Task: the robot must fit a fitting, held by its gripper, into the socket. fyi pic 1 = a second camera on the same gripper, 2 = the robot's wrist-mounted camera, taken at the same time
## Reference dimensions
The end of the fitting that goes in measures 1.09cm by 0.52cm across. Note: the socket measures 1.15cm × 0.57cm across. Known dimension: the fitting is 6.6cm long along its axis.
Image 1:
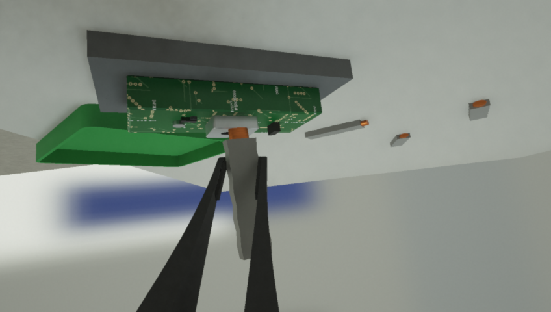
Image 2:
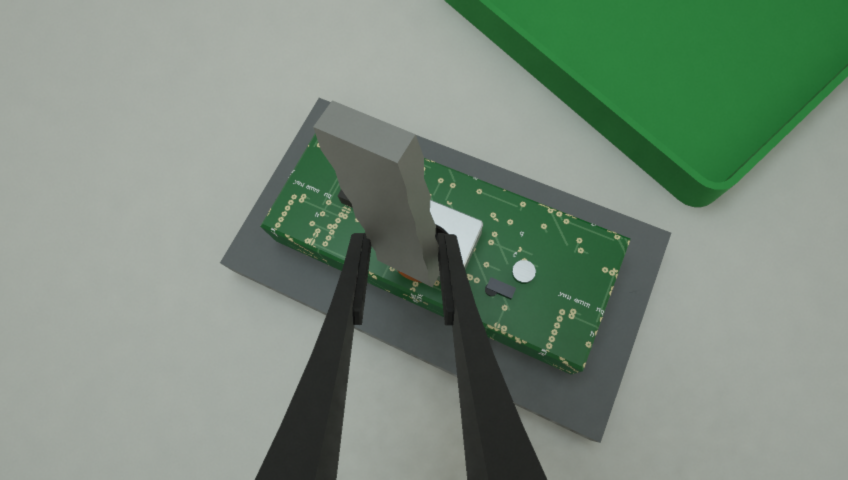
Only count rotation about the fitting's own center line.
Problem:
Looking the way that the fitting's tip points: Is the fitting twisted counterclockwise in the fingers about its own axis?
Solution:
no
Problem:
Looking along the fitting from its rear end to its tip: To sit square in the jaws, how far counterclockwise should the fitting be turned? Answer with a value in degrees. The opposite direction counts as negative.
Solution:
29
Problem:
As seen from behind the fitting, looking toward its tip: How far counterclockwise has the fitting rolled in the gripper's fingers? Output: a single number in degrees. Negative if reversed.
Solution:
-29
